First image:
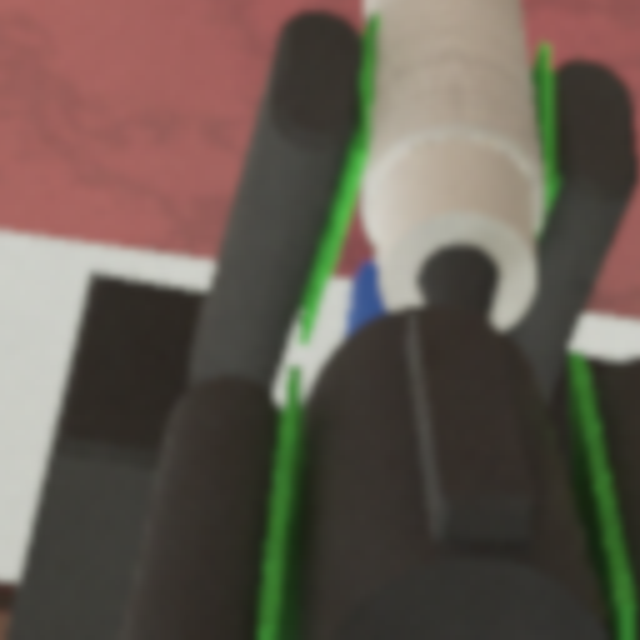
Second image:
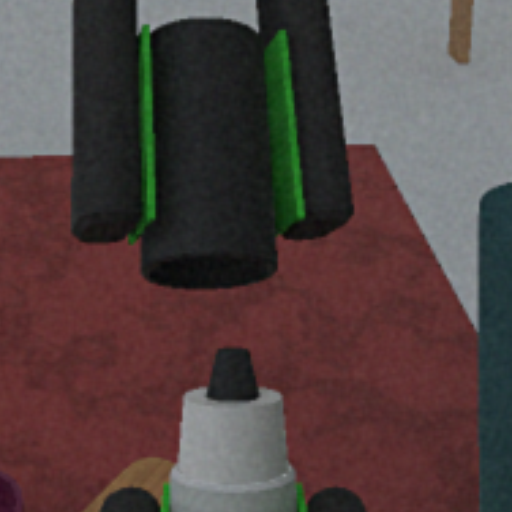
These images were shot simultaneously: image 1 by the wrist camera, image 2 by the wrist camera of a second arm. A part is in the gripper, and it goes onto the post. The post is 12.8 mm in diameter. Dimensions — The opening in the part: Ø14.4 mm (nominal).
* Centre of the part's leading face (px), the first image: [423, 431]
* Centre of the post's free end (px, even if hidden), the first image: [461, 330]
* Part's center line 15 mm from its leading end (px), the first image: [440, 557]
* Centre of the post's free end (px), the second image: [232, 350]
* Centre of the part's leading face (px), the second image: [209, 273]
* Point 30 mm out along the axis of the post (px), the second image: [232, 96]
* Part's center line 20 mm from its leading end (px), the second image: [204, 118]
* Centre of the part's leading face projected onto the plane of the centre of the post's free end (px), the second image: [209, 351]
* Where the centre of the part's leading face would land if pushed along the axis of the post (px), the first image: [420, 332]
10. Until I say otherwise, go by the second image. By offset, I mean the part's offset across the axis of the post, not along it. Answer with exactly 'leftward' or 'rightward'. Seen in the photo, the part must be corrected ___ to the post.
rightward
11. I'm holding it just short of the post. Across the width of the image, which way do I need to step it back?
To the right.
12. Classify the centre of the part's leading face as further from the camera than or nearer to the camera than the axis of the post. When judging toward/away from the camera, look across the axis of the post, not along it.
Nearer
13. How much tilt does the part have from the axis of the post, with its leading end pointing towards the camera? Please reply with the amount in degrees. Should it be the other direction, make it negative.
20
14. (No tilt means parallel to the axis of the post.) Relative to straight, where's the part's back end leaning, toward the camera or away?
It's leaning away from the camera.
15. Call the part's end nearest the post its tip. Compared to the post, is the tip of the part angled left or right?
Right.
